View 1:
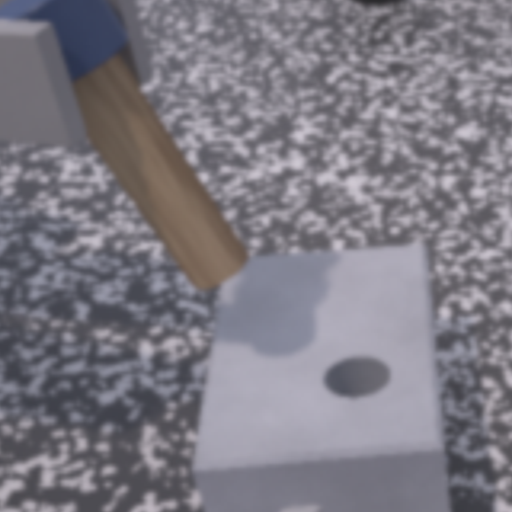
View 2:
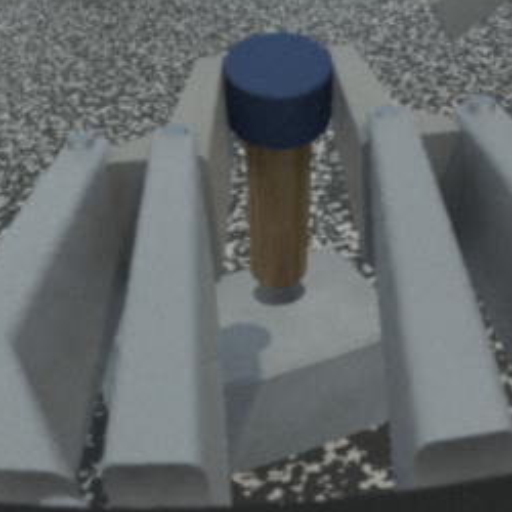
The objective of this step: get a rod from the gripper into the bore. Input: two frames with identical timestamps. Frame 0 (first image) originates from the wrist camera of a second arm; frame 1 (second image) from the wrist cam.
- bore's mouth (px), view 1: (357, 376)
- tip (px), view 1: (220, 269)
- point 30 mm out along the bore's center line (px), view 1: (341, 274)
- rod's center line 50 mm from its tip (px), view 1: (90, 78)
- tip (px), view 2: (278, 265)
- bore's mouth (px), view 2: (279, 291)
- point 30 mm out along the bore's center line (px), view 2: (271, 209)
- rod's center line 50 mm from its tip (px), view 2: (278, 127)
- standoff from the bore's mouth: 27.8 mm
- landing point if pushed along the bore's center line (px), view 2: (286, 346)
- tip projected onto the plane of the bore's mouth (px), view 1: (243, 363)

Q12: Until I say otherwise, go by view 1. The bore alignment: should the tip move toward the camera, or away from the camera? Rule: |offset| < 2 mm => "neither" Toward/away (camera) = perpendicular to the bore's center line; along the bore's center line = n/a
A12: toward

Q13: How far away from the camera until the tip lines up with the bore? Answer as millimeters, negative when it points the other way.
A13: -13.8

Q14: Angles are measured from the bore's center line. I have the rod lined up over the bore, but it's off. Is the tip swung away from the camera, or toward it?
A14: Toward the camera.

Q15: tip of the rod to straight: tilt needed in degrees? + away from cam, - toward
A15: +7°

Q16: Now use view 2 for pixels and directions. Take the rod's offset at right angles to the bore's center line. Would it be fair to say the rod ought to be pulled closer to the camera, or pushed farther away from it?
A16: pushed

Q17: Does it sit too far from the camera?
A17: No.
